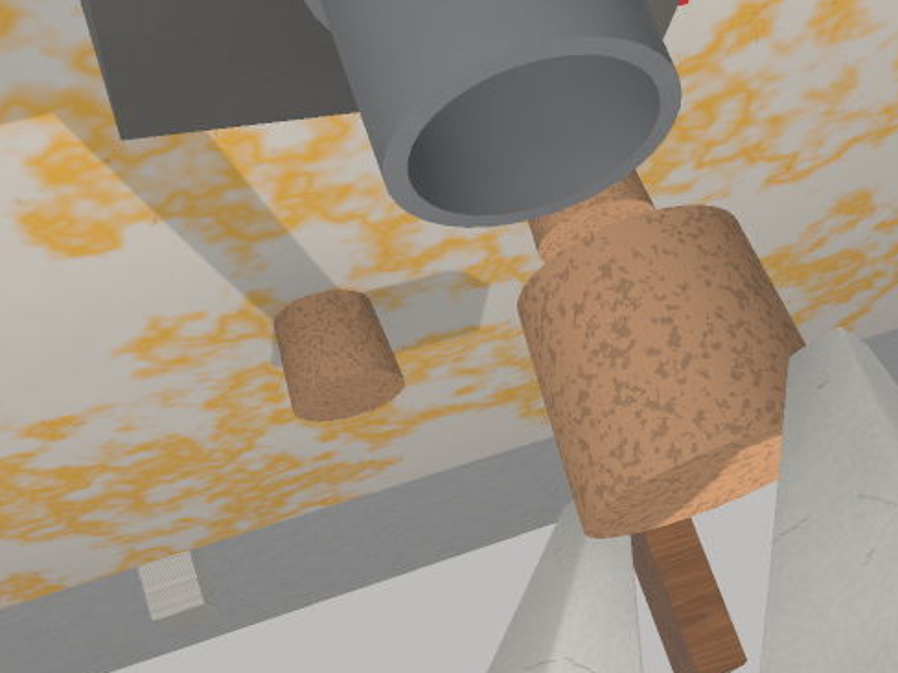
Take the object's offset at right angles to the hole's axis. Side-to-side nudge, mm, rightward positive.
-5 mm

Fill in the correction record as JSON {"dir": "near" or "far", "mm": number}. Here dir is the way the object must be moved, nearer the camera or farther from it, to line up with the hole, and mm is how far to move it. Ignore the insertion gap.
{"dir": "near", "mm": 6}
